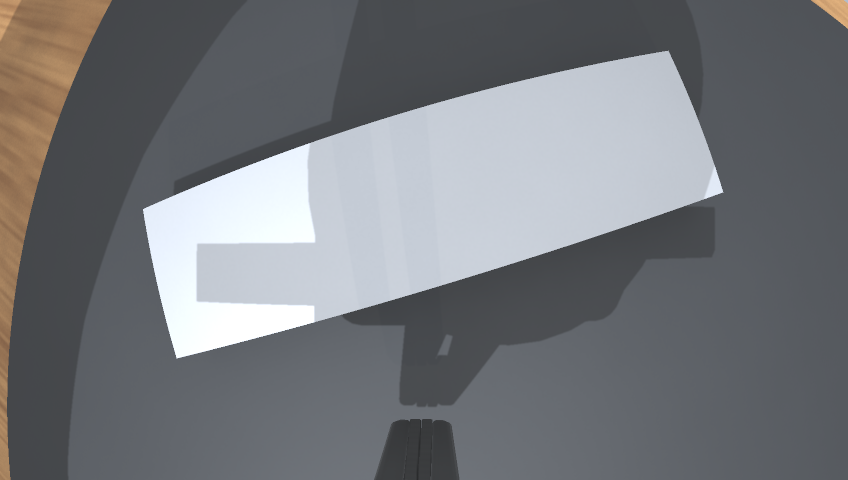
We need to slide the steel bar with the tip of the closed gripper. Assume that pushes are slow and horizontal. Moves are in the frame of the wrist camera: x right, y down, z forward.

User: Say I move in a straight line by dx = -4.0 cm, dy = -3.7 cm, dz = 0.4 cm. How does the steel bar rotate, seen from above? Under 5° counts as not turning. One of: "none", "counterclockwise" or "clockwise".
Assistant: clockwise
